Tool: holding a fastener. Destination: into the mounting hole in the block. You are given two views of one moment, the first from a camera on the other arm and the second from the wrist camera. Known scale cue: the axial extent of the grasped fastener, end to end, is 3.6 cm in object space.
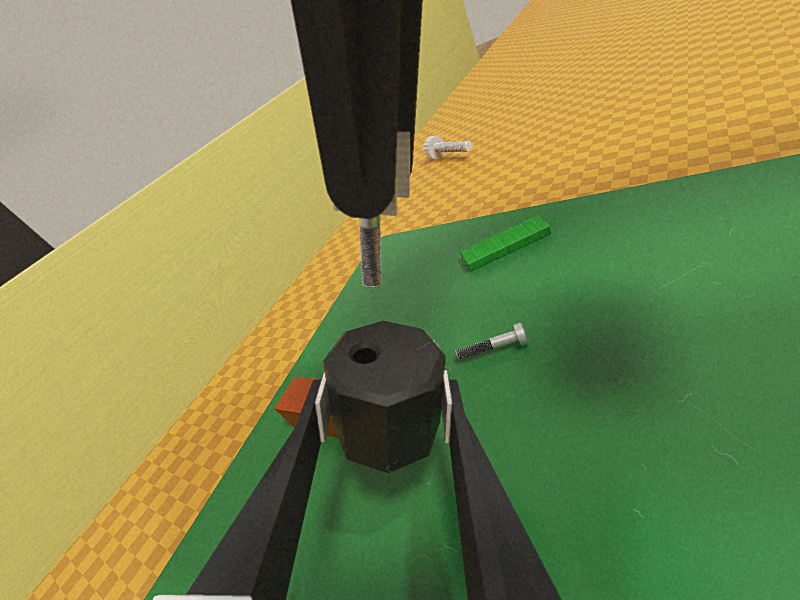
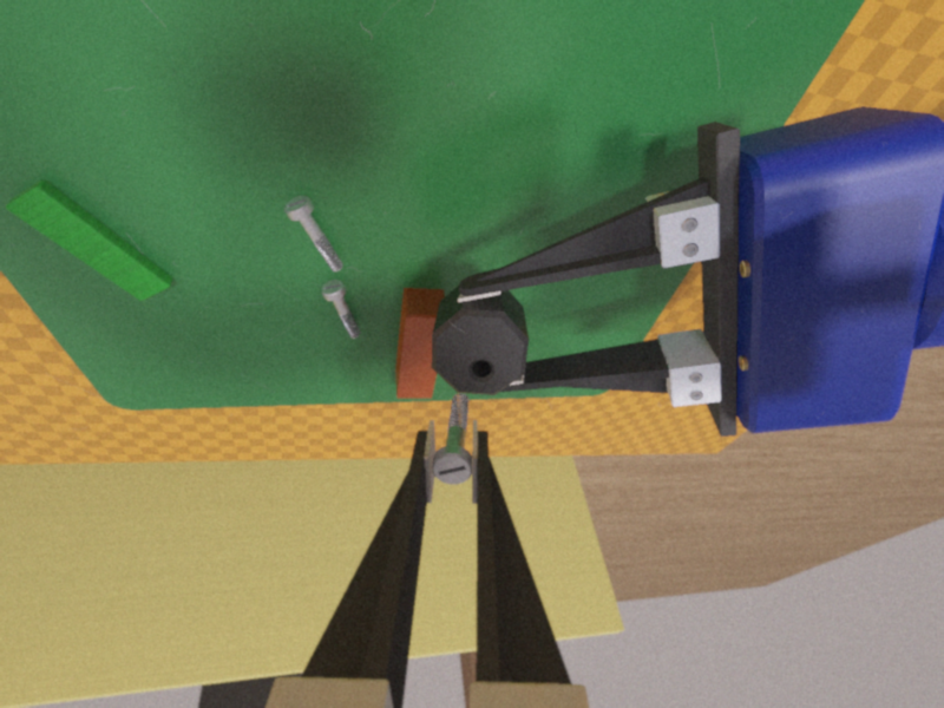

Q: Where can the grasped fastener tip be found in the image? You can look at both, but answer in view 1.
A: (371,282)
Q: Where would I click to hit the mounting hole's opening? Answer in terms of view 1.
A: (364,352)
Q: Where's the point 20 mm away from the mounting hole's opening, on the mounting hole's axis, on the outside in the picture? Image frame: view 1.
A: (360,300)
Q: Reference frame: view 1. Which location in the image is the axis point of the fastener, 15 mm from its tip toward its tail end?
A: (370,236)
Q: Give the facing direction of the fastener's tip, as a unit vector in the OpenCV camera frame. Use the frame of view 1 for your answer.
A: [0.00, 0.82, 0.57]
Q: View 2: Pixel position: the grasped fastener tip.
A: (460,400)
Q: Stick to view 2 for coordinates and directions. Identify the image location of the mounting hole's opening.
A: (481,370)
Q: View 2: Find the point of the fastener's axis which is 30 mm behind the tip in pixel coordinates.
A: (453,457)
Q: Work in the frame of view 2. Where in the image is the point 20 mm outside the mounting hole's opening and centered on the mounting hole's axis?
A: (481,399)
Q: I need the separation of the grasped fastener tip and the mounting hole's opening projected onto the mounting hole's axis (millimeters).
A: 22.1 mm
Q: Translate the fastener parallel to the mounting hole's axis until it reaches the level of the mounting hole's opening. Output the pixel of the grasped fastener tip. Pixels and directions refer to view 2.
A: (463,368)
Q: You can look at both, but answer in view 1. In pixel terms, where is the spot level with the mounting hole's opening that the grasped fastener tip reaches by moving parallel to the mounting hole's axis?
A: (374,339)
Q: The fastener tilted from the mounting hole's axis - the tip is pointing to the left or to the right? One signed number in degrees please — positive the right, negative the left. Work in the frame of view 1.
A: -1
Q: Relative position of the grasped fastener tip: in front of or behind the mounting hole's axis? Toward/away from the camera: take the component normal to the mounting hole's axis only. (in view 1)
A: Behind
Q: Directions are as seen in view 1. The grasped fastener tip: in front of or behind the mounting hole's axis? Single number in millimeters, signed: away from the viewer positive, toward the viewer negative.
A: 6.1
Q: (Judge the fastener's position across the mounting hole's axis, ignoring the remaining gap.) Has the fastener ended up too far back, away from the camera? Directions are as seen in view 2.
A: No
